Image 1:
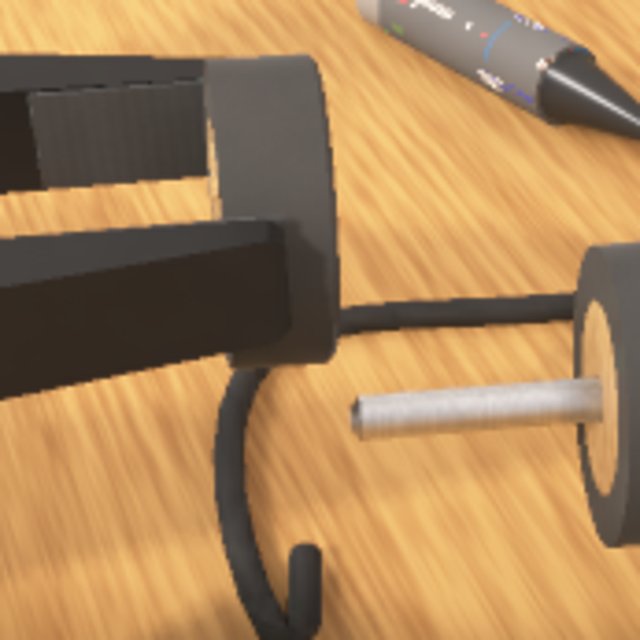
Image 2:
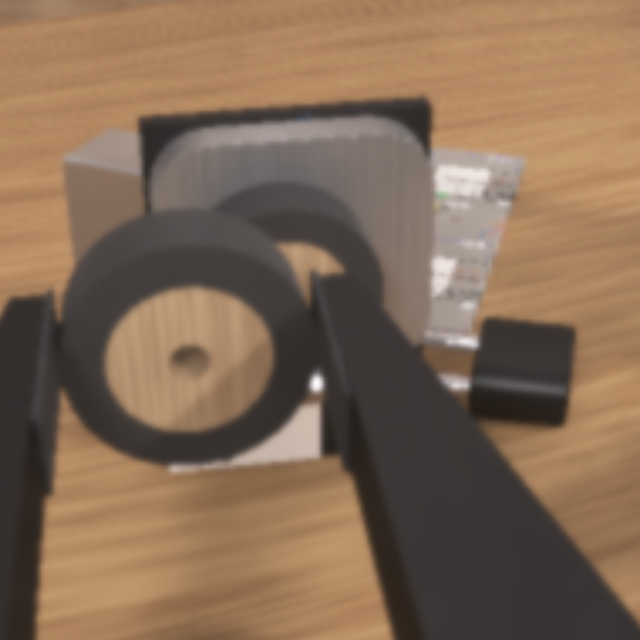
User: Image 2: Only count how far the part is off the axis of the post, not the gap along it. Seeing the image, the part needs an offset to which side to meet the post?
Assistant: The right
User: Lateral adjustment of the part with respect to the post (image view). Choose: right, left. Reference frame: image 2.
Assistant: Right
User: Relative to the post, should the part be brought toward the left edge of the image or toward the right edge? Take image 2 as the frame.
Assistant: It should be brought toward the right edge.
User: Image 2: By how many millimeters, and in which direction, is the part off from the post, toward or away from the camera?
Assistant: 20.1 mm toward the camera
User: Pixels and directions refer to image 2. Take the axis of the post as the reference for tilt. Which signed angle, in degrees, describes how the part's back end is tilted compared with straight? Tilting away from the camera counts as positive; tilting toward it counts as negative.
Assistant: -2°
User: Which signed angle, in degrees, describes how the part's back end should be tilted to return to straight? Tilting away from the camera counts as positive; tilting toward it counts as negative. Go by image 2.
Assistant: +2°
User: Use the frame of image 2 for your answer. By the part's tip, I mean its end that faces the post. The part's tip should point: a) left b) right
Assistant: b
